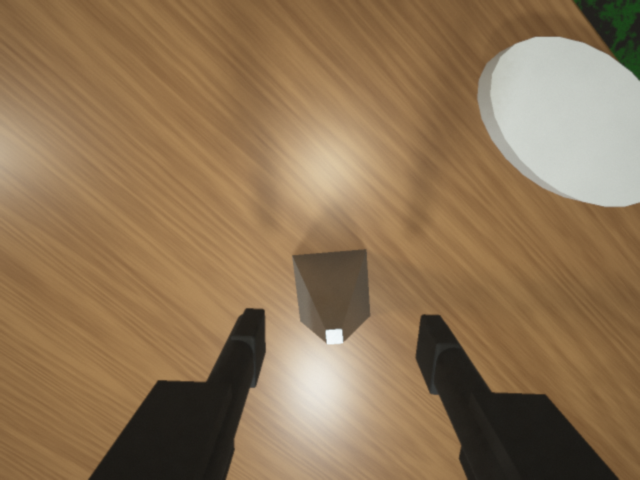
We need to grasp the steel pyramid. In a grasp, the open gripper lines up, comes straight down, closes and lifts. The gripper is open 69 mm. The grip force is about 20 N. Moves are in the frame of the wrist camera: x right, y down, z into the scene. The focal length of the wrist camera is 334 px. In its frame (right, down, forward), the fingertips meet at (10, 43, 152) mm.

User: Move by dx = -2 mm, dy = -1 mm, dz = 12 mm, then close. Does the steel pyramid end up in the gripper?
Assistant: Yes
